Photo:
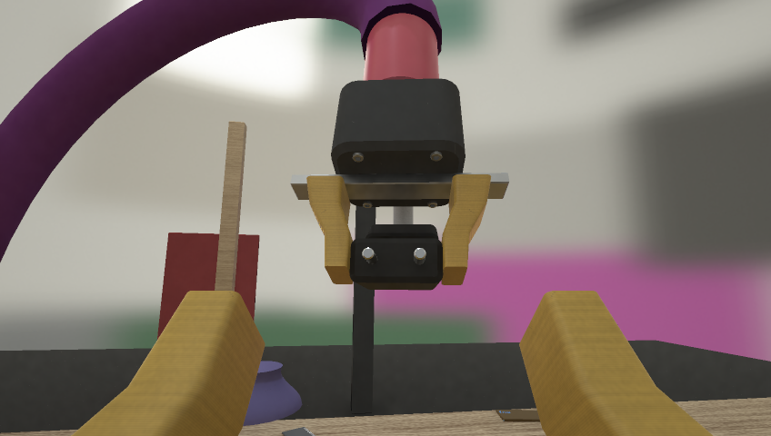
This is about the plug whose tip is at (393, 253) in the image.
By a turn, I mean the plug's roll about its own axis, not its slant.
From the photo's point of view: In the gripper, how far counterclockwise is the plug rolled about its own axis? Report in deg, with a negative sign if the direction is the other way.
0
